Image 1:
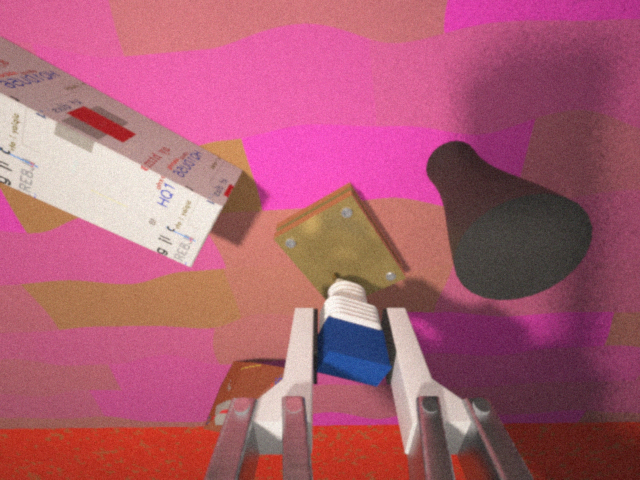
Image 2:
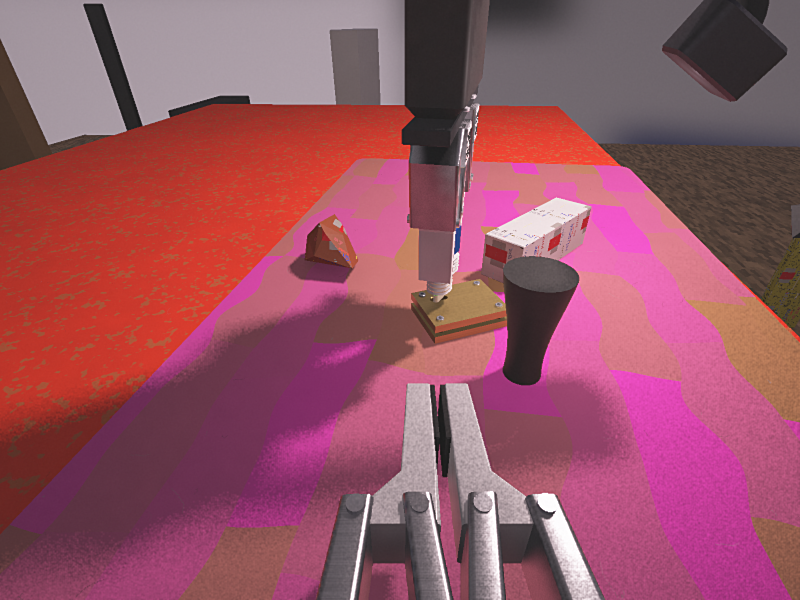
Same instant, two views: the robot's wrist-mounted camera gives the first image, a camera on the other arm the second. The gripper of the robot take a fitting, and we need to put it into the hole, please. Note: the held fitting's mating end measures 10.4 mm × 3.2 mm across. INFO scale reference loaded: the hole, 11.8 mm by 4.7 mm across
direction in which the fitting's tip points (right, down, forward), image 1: [0.00, -0.54, 0.84]
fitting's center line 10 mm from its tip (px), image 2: x=439, y=285

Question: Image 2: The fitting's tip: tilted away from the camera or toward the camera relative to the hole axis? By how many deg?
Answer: 1 degree away
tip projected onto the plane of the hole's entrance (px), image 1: x=345, y=281
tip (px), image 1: x=345, y=283
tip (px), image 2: x=438, y=298

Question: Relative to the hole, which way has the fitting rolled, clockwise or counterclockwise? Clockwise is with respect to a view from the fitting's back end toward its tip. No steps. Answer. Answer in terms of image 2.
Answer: counterclockwise

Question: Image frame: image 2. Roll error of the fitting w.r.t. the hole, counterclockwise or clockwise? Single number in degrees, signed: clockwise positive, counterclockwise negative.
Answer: -36
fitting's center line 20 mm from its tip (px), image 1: x=348, y=313
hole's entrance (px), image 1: x=340, y=281

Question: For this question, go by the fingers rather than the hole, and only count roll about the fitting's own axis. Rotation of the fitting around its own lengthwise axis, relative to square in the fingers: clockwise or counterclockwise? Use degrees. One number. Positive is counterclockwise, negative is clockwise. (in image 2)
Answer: -21

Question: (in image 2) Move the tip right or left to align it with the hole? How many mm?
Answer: 0 mm
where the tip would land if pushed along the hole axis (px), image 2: x=438, y=300

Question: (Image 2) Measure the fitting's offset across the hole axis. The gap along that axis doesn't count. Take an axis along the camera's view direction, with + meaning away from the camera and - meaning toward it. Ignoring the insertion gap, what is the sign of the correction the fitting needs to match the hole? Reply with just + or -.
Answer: +
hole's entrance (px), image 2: x=438, y=298
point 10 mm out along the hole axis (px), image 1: x=341, y=296
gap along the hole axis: 1 mm

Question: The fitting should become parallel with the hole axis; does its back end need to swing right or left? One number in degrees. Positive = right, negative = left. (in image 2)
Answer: -1
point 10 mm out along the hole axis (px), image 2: x=439, y=285
